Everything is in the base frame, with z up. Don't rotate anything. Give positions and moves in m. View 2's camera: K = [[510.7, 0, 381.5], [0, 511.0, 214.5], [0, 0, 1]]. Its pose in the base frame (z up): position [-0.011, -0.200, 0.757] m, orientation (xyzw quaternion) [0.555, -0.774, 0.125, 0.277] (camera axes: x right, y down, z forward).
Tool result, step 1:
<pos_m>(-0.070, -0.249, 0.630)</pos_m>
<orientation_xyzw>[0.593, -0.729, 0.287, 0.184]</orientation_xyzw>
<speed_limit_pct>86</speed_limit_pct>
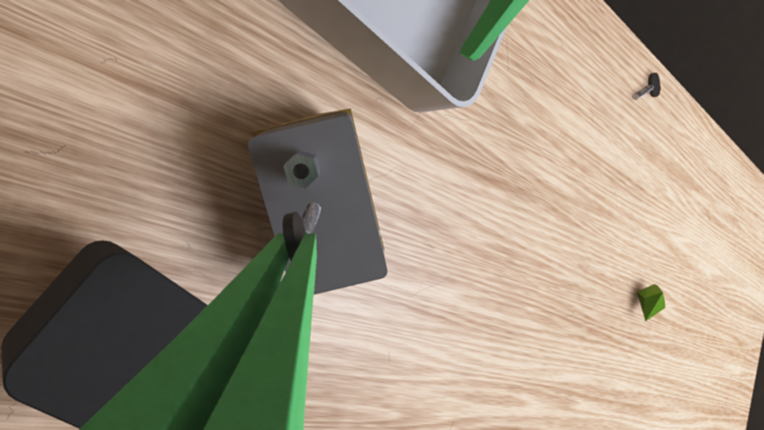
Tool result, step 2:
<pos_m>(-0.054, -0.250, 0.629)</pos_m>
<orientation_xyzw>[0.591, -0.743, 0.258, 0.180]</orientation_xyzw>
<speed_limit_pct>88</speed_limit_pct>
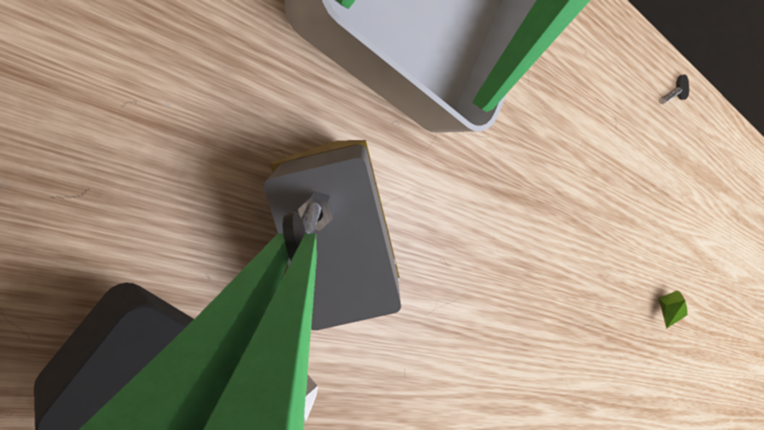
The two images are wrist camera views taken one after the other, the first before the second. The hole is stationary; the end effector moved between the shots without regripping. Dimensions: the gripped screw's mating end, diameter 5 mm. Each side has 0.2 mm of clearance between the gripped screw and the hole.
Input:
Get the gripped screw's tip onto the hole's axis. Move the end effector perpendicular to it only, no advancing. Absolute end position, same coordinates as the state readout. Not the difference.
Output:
(-0.056, -0.250, 0.629)

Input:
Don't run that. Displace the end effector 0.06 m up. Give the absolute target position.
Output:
(-0.054, -0.250, 0.689)

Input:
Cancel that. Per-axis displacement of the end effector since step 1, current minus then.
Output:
(0.016, -0.001, -0.001)
